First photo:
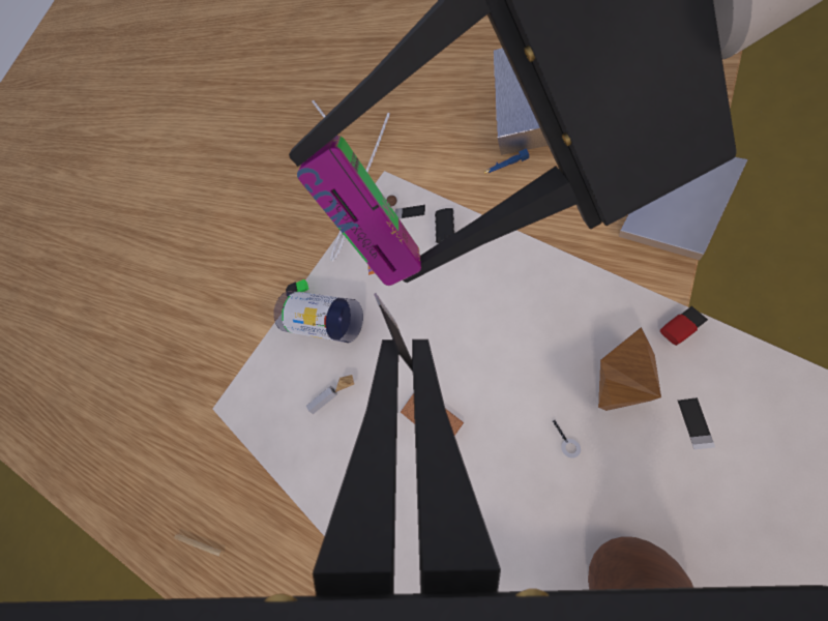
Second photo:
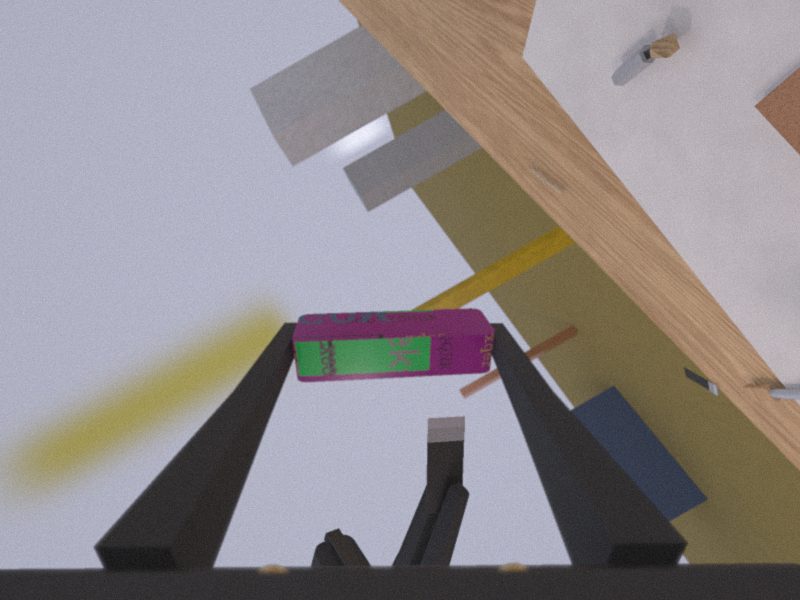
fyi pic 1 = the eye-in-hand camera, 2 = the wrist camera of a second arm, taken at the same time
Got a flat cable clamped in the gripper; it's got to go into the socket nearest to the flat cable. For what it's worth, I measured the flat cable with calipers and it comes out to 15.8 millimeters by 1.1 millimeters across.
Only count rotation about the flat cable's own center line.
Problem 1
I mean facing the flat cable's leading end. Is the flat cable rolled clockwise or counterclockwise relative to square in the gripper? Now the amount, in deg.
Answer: 29° clockwise
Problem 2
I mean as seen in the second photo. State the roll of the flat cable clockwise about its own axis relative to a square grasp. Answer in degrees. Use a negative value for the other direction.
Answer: +29
